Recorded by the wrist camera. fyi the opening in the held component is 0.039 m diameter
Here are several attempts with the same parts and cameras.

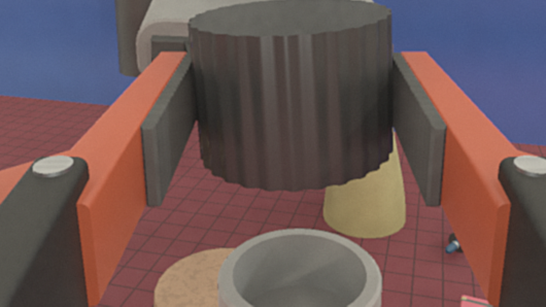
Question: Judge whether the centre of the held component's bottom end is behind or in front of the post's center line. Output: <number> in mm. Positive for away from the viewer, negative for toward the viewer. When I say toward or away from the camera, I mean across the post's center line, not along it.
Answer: 2.8
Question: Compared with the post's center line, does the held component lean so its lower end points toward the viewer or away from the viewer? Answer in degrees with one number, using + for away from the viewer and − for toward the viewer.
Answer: 0
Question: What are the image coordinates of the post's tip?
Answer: (299,271)

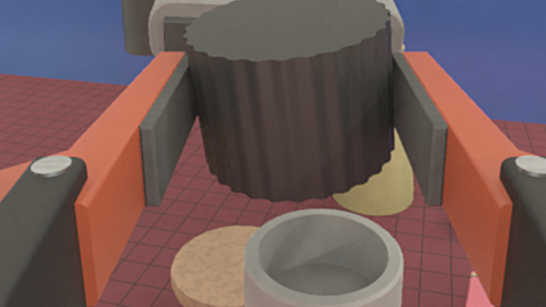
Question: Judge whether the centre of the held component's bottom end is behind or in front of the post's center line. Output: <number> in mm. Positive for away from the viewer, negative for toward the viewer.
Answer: 1.5
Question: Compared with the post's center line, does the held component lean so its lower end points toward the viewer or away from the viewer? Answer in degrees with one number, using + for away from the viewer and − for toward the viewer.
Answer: 6
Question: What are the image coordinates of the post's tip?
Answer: (322,250)

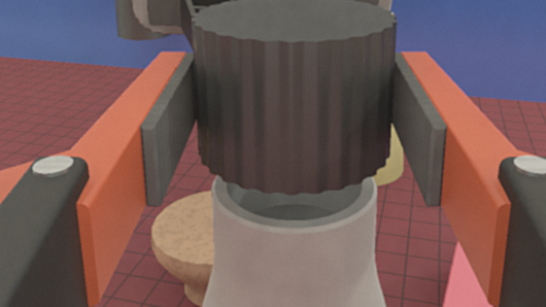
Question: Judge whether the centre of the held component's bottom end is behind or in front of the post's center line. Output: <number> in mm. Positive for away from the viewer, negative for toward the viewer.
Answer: 0.0
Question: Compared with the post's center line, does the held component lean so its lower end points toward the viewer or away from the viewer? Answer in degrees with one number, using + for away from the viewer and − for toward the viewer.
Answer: 0
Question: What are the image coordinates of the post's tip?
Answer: (294,182)

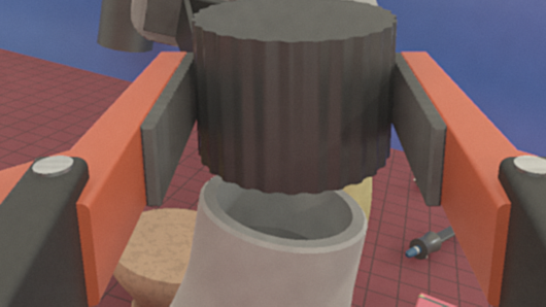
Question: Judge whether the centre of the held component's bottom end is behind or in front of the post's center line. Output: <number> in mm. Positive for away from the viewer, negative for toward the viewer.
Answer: 3.1
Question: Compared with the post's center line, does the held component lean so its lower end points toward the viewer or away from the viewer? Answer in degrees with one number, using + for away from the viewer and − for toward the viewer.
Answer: 5
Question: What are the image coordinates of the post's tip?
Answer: (284,201)

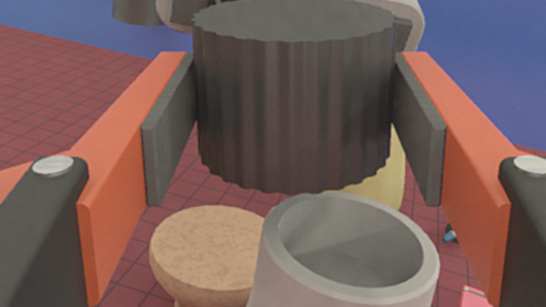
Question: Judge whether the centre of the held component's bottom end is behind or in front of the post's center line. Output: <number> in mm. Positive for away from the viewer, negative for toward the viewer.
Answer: 10.1
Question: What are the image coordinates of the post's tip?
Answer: (350,237)

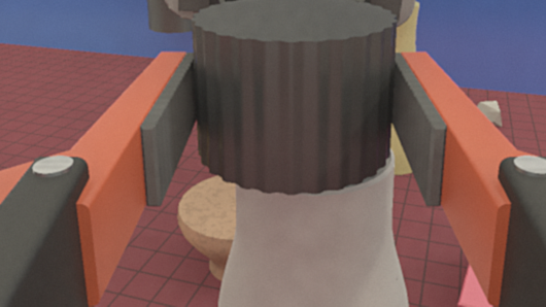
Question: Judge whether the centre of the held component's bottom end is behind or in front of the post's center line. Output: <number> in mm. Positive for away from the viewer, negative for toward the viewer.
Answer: -6.1
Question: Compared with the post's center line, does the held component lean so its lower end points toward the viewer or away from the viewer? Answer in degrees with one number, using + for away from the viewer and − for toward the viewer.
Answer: 0
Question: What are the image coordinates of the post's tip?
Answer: (314,151)
